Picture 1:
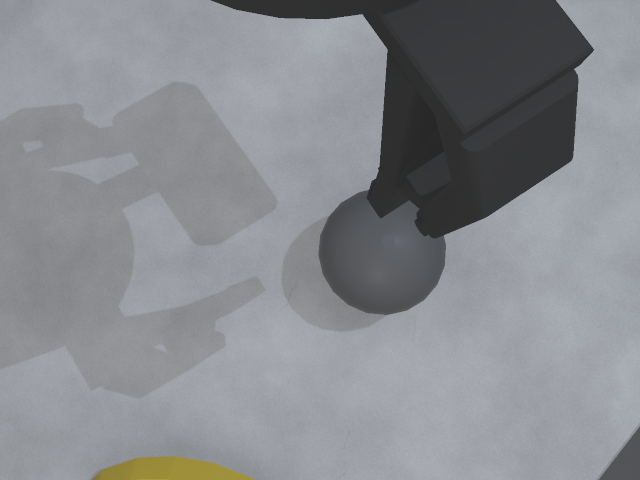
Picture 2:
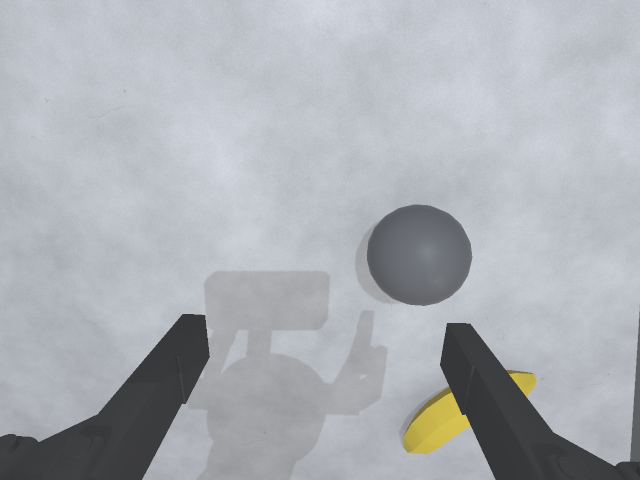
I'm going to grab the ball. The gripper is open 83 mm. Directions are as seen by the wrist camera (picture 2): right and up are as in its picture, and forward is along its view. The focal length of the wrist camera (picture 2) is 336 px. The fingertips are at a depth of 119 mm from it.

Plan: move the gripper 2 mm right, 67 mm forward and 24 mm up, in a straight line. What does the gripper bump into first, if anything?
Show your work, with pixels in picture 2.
Path of the gripper's tip: (324, 340) to (326, 260)
Height above the table: 115 mm to 44 mm
After 57 mm, a finger hits the ball at (423, 277).
Answer: The ball
